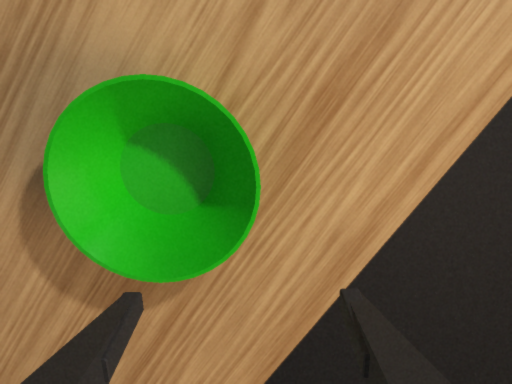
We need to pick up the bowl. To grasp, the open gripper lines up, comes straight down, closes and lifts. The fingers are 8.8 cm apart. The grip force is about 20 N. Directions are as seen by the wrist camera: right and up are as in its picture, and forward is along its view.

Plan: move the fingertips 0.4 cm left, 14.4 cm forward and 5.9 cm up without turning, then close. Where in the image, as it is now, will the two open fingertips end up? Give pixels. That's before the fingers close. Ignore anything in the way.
(189, 180) and (296, 178)

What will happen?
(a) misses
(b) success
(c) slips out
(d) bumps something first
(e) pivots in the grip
e
